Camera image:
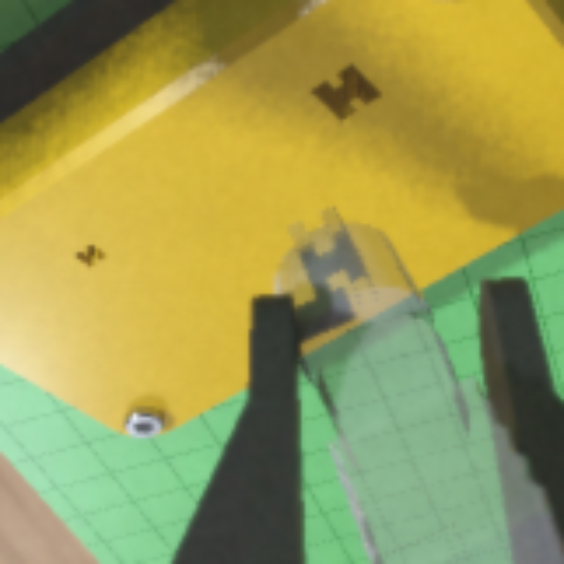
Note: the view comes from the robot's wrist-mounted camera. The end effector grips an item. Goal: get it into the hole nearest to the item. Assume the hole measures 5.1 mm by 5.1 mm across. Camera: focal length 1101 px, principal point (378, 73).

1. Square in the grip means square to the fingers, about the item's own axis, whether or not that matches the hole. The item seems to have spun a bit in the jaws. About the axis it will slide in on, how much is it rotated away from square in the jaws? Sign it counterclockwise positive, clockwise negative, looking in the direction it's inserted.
16°

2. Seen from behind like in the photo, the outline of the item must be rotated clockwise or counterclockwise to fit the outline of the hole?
counterclockwise

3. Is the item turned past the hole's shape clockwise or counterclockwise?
clockwise

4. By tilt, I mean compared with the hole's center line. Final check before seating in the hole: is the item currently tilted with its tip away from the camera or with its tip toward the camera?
It is tilted with its tip 16° away from the camera.

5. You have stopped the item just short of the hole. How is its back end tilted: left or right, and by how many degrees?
Right, 10°

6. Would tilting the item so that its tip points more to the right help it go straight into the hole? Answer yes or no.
yes

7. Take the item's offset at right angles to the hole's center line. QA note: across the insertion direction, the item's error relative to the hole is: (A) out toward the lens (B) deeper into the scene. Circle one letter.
B

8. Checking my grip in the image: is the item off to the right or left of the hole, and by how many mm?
Left, 4.4 mm

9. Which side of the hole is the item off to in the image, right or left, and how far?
Left, 4.4 mm

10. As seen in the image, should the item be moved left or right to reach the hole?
Right
